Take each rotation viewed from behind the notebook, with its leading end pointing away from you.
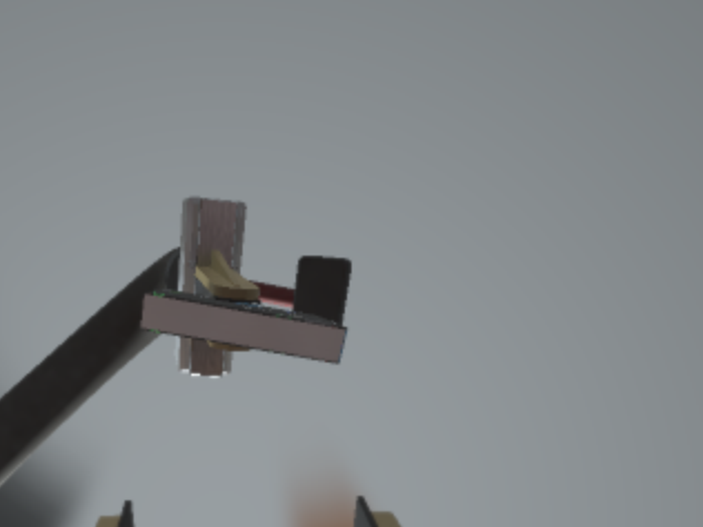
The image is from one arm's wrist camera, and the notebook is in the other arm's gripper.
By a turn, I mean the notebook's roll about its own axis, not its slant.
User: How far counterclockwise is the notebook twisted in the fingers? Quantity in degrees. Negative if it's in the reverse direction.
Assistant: +4
